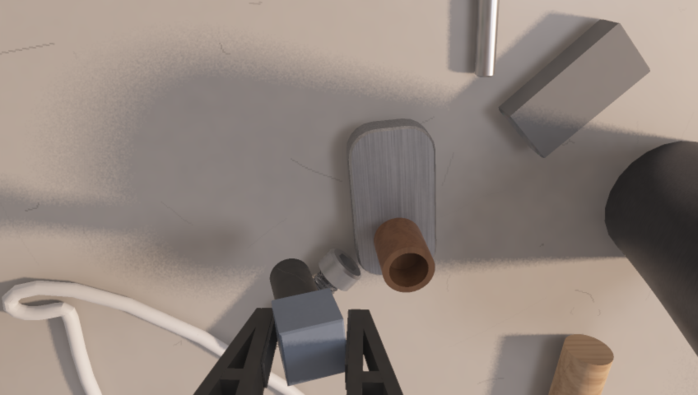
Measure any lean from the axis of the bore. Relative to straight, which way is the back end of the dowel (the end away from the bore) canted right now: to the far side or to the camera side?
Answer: Camera side
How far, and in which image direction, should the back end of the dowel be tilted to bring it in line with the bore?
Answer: 10° to the left
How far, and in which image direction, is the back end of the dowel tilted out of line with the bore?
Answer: 10° to the right
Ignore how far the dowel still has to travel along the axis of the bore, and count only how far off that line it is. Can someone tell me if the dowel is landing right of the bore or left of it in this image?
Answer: It's landing left of it.
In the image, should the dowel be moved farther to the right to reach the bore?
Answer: Yes
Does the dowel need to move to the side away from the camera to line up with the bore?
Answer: Yes
